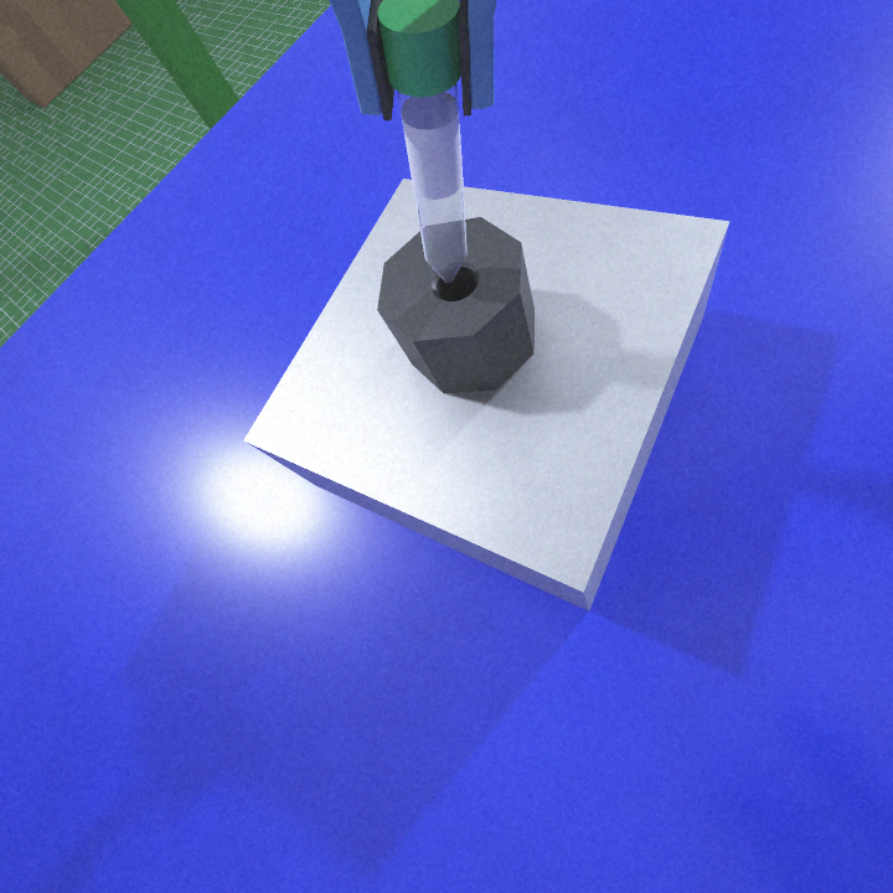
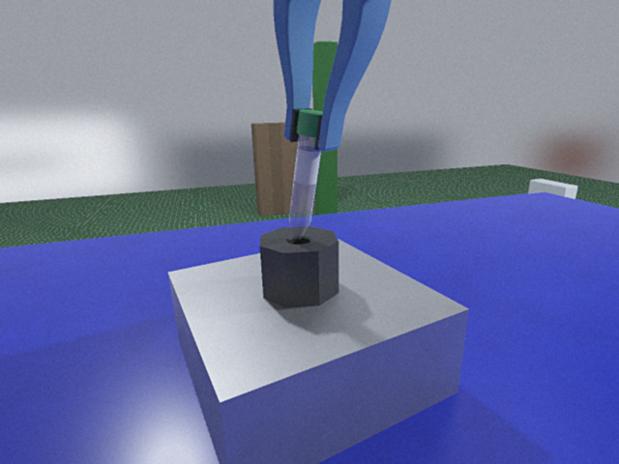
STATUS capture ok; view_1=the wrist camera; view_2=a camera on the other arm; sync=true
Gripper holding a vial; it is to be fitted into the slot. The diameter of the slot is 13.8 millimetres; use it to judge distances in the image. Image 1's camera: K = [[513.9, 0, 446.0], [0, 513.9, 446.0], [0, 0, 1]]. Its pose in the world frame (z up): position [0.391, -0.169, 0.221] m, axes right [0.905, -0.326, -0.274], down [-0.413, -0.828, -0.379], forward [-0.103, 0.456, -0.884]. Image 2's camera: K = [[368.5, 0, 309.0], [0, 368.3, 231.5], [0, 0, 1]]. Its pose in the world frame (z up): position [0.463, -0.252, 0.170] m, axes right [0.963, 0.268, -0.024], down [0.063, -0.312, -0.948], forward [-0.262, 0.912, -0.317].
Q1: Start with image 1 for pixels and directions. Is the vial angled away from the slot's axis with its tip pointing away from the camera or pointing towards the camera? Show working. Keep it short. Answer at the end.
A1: If it were straight, the vial would be seen about 44° from end-on
It's seen about 41° from end-on
Its tail end leans 44 - 41 = 3° towards the camera, so its tip points away from the camera
So: away

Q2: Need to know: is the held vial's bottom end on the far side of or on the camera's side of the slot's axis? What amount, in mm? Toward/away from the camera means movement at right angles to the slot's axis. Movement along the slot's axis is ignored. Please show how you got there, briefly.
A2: Image 1: tip at (448, 278), slot at (455, 281)
Image 2: tip at (297, 238), slot at (299, 239)
Let g be the gap along the axis, d the offset away from image 1's camera, and s the offset to the right in image 1
s ≈ -1.7 mm
In image 1 it looks 1.7 mm out along the axis: 0.68 g + 0.73 d + 0.01 s = 1.7
In image 2 it looks 1.2 mm out along the axis: 0.94 g + 0.31 d - 0.12 s = 1.2
Solving: g = 0.4 mm, d = 2.0 mm
So: 2.0 mm to the far side

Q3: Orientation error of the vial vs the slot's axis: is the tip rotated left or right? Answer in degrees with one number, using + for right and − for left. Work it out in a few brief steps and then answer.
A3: Tip at (448, 278)
50 mm back along its center line: (432, 133)
If it were straight, that would be at (391, 138)
The difference has a component of 39.6 px right
At about 4.3 px/mm, that's 39.6 / 4.3 = 9.2 mm
Its tail end leans asin(9.2 / 50) = 11° that way, so its tip points left
So: -11
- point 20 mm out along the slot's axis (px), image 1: (437, 235)
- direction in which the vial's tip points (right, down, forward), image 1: [0.08, 0.38, 0.92]
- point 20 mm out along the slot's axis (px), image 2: (298, 208)
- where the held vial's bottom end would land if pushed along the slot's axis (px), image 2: (297, 238)
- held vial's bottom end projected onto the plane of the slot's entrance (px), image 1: (448, 279)
